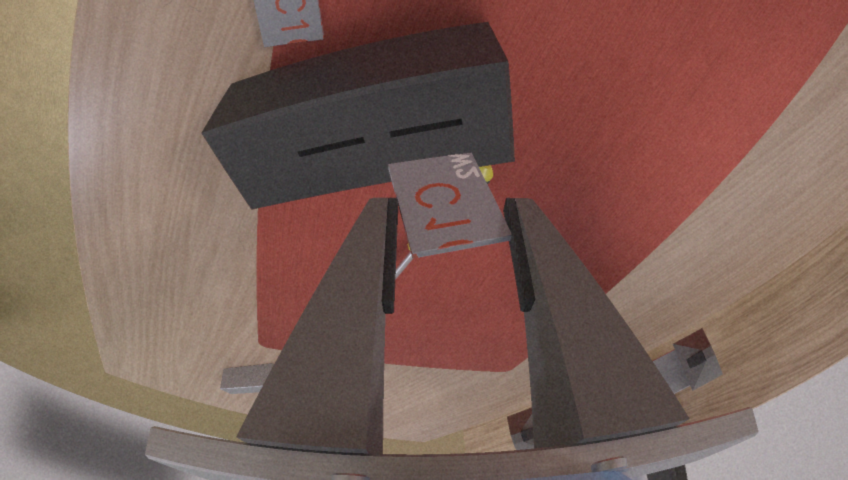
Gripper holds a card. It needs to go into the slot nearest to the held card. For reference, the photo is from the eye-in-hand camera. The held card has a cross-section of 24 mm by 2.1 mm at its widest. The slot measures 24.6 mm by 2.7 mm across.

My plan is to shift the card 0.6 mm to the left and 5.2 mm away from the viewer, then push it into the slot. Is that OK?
No. Swing the card's tail end 11° to the left, pivoting on its leading end. Twist it 11° anticlockwise, as seen from its tail end. Then make that move, and push it straight in.

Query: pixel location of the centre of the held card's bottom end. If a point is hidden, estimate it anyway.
[430, 160]

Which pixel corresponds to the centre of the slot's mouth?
[425, 127]

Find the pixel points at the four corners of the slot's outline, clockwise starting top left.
[388, 131], [461, 118], [462, 124], [390, 137]

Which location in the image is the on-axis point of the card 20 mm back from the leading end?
[449, 210]

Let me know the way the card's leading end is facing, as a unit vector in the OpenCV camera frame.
[-0.23, -0.75, 0.62]

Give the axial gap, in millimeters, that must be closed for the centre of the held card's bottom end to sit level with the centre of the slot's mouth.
23.6 mm

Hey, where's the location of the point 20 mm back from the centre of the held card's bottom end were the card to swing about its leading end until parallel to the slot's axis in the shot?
[435, 211]

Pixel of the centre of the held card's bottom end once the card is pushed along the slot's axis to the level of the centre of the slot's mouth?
[426, 114]

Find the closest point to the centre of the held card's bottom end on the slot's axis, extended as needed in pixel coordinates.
[429, 174]
